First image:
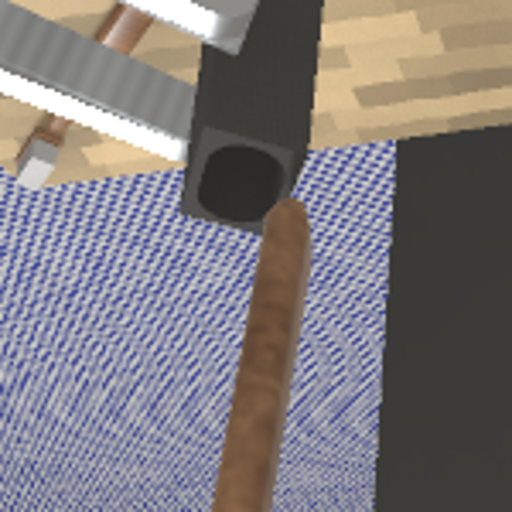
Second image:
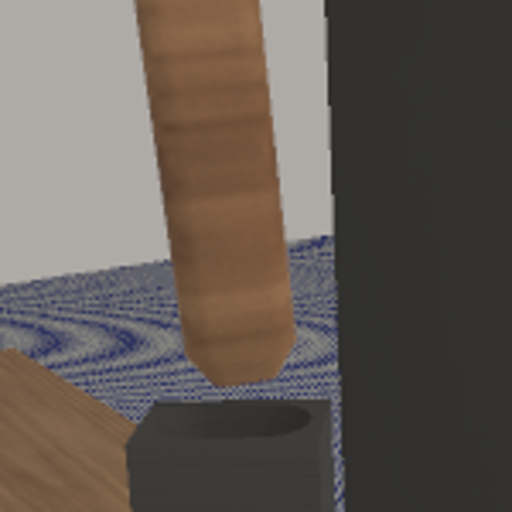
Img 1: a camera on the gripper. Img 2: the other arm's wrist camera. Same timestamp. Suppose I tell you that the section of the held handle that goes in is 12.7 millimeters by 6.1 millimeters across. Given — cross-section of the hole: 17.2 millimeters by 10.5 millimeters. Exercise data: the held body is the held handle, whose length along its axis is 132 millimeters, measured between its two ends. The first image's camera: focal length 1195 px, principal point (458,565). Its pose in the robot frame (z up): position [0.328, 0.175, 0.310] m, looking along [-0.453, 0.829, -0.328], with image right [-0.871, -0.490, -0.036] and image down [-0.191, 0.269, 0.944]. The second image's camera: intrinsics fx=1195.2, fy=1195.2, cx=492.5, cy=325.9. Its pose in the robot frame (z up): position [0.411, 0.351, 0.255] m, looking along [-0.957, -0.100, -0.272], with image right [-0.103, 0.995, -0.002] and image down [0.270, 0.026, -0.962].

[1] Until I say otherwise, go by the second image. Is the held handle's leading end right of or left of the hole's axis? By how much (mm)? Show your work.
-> Leading end at (245,378), hole at (233,420)
Gap along the axis ≈ 2.4 mm
Pushed straight in, it lands at (246,397)
Its miss has a component of 14.6 px right
Scale that way ≈ 9.03 px/mm
Offset = 14.6 / 9.03 = 1.6 mm
Final answer: right, 1.6 mm

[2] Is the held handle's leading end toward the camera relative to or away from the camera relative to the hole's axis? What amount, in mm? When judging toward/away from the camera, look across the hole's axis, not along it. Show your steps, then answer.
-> The second image: leading end at (245,378), hole at (233,420)
The first image: leading end at (293,216), hole at (240,185)
Let g be the gap along the axis, d the offset away from the second image's camera, and s the offset to the right in the second image
s ≈ 1.6 mm
In the second image it looks 4.8 mm out along the axis: 0.94 g + 0.34 d = 4.8
In the first image it looks 7.5 mm across the axis (right is positive): 1.0 d + 0.06 s = 7.5
Solving: g = 2.4 mm, d = 7.4 mm
Final answer: away, 7.4 mm

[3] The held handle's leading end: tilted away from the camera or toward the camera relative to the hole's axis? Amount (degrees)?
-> away, 3°

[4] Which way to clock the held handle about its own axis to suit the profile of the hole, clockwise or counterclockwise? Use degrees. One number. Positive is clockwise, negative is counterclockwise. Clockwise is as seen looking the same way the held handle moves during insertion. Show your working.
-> Across its leading end, its midline runs from (211,383) to (278,372)
Matched to the hole, that would run from (212,379) to (278,376)
So it's rolled about 18° counterclockwise
Final answer: 18
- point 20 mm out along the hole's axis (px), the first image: (225,315)
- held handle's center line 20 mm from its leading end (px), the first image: (272,339)
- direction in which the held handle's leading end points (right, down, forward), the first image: [0.09, -0.92, 0.39]
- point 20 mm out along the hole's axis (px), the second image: (221,242)
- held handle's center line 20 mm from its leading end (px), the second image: (224,210)
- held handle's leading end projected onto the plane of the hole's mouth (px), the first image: (294,201)
